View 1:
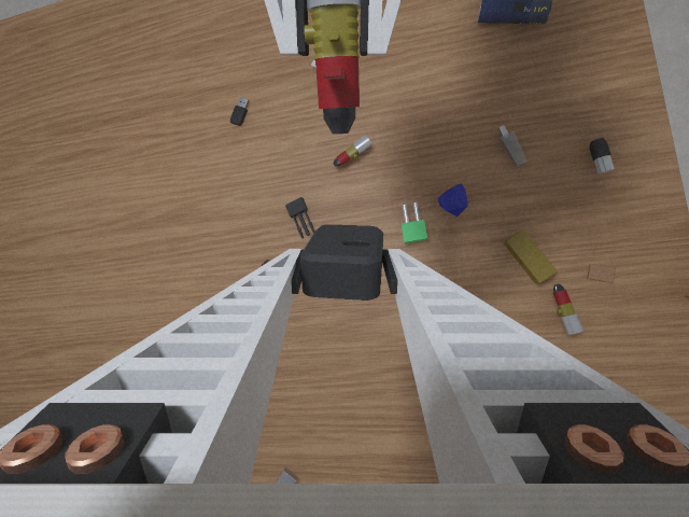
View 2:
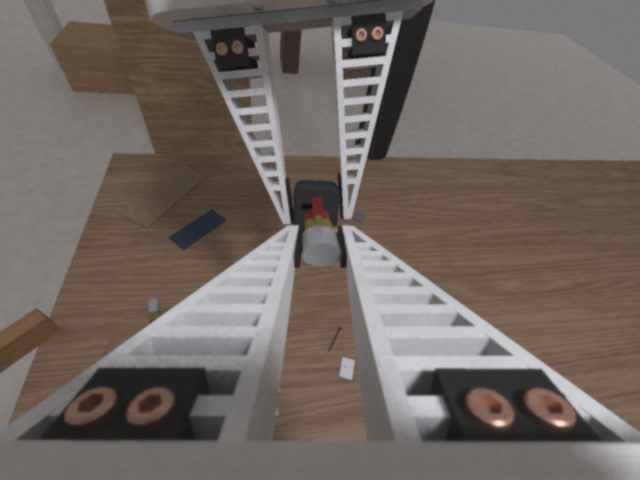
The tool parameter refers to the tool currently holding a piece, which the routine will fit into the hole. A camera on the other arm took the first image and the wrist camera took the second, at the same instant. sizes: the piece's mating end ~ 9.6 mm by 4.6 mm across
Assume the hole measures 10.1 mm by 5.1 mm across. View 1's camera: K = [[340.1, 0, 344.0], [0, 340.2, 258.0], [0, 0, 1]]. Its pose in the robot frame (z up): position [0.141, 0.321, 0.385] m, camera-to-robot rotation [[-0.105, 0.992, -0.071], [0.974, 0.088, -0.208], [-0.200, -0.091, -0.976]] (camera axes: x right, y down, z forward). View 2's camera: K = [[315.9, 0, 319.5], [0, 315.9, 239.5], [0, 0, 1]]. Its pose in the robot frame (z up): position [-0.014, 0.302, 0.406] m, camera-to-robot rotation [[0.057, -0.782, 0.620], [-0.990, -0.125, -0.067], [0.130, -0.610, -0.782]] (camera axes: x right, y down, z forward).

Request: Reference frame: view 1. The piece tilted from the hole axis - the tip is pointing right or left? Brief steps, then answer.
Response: Tip at (340, 133)
30 mm back along its center line: (334, 14)
If it were straight, that would be at (339, 14)
The difference has a component of 4.7 px left
At about 3.75 px/mm, that's 4.7 / 3.75 = 1.3 mm
Its rear end leans asin(1.3 / 30) = 2° that way, so its tip points right
So: right
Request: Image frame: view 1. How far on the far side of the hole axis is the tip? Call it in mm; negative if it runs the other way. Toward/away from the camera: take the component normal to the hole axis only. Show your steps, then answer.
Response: View 1: tip at (340, 133), hole at (356, 242)
View 2: tip at (315, 212), hole at (308, 208)
Let g be the gap along the axis, d the offset away from view 1's camera, and s the offset to the right in view 1
s ≈ -5.5 mm
In view 1 it looks 32.9 mm out along the axis: 0.93 g + 0.36 d + 0.01 s = 32.9
In view 2 it looks 2.0 mm out along the axis: 0.3 g + 0.94 d + 0.15 s = 2.0
Solving: g = 39.1 mm, d = -9.5 mm
So: -9.5
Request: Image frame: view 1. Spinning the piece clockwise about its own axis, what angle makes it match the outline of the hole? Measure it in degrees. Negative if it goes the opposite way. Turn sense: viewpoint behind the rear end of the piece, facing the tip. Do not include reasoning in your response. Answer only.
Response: +2
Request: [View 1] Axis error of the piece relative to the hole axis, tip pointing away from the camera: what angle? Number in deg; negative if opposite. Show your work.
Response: If it were straight, the piece would be seen about 86° from end-on
It's seen about 87° from end-on
Its rear end leans 87 - 86 = 1° away from the camera, so its tip points towards the camera
So: -1
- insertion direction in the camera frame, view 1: [0.00, 0.91, 0.41]
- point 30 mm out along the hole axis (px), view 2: (307, 224)
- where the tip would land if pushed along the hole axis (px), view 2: (315, 192)
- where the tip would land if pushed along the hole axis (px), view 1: (341, 252)
